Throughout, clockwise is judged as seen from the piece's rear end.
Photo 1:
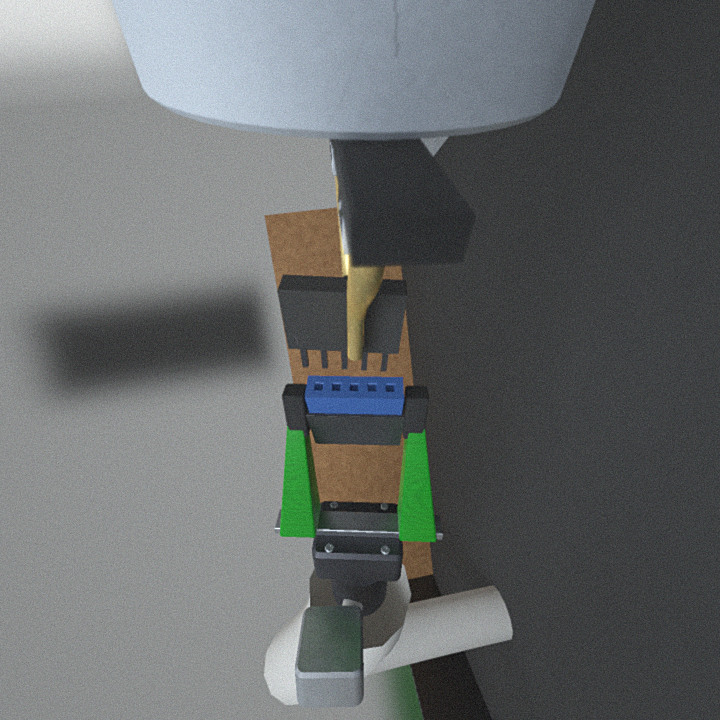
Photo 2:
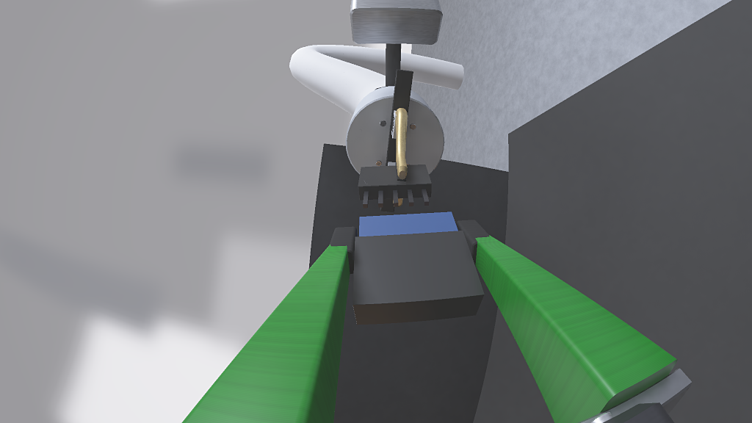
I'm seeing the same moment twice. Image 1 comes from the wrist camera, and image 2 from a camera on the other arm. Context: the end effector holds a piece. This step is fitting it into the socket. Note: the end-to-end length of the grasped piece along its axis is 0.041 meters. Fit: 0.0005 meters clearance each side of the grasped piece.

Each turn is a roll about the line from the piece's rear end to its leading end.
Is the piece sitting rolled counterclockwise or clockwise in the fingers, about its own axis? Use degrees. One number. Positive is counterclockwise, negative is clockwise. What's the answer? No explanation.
-9

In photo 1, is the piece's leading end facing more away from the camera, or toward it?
Away

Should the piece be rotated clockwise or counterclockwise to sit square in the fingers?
Counterclockwise
